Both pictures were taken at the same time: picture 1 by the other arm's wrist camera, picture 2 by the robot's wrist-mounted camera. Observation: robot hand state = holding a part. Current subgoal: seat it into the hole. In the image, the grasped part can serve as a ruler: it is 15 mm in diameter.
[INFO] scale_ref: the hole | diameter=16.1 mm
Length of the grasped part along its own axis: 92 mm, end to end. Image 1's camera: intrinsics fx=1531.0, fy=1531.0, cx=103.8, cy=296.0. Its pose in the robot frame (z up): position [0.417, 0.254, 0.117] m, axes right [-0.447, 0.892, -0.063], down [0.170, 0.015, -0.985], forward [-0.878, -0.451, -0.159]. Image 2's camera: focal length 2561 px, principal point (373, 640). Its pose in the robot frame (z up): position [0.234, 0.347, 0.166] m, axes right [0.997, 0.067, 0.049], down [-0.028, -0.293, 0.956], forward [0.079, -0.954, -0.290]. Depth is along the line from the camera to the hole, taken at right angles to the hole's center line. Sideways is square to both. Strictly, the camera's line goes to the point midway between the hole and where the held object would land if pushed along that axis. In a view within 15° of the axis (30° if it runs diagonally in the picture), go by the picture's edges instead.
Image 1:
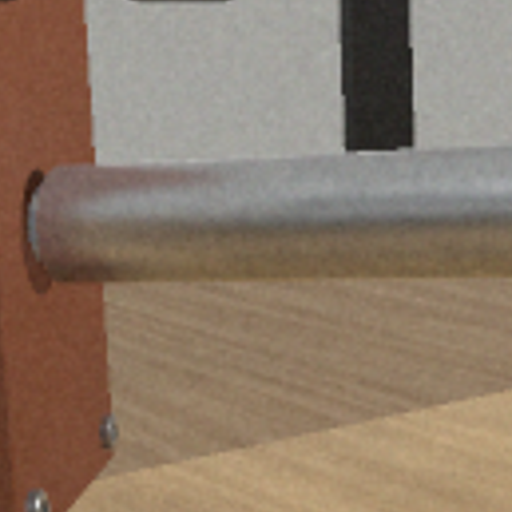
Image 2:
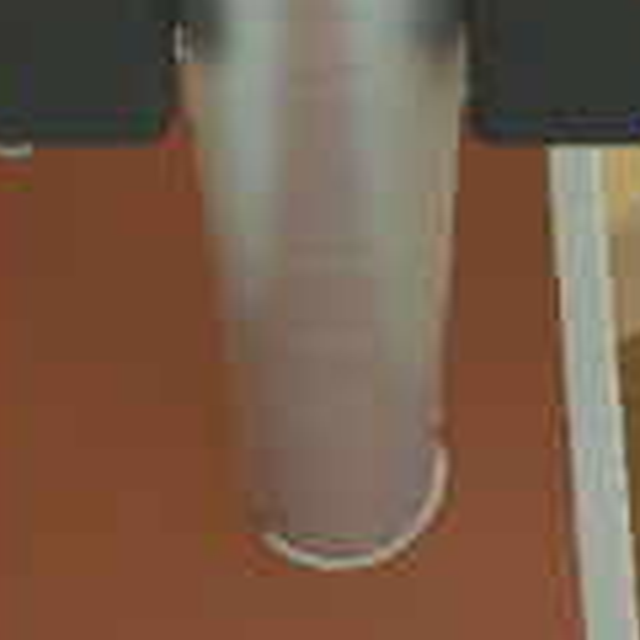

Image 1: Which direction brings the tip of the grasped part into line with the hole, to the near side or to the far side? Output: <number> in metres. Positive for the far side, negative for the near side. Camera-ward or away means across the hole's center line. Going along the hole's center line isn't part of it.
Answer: 0.000
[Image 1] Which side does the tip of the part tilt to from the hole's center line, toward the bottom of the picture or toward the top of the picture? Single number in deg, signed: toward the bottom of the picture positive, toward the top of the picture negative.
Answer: -0.4
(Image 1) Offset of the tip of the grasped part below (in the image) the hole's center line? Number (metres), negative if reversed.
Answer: -0.001
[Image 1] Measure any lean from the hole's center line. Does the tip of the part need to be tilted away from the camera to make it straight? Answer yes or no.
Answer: no
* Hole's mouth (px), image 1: (39, 232)
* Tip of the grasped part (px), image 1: (47, 225)
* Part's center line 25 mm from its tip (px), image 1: (235, 219)
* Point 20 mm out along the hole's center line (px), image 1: (194, 227)
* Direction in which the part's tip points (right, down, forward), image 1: [-0.92, 0.01, 0.39]
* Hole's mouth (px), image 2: (343, 471)
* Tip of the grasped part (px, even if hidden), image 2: (339, 477)
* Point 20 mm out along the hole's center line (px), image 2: (295, 375)
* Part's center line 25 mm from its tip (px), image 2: (334, 354)
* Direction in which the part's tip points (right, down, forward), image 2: [0.00, 0.28, 0.96]
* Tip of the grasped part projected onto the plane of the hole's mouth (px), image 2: (341, 481)
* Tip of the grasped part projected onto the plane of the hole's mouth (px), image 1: (39, 225)
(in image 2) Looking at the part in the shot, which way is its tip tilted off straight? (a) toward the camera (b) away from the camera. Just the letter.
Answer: b
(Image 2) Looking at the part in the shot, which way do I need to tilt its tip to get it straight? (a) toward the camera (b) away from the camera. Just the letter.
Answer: a
